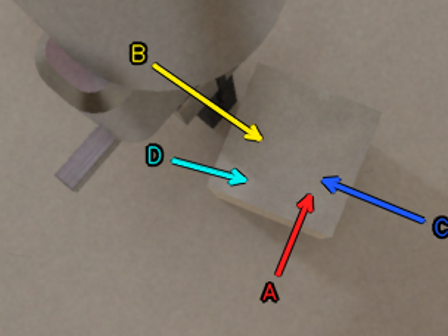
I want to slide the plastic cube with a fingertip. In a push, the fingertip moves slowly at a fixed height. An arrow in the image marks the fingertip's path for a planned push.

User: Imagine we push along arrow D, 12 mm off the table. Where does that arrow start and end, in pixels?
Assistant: From (173, 160) to (243, 179)

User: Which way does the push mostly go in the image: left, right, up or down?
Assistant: right

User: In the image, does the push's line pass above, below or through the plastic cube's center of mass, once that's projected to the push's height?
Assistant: Below it

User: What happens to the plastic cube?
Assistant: It slides, and turns counterclockwise by about 10° (seen from above).
